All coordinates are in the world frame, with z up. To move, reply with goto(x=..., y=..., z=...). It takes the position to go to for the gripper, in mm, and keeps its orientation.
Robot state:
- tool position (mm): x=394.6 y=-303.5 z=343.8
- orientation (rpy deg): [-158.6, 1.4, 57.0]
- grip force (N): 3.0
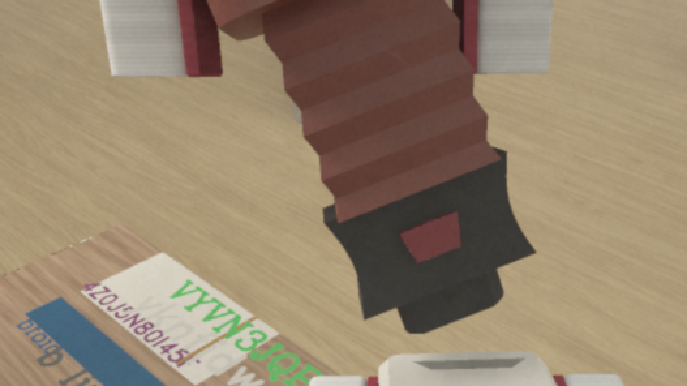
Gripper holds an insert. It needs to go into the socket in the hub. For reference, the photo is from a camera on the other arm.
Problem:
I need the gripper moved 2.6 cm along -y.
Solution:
goto(x=394.6, y=-329.5, z=343.8)
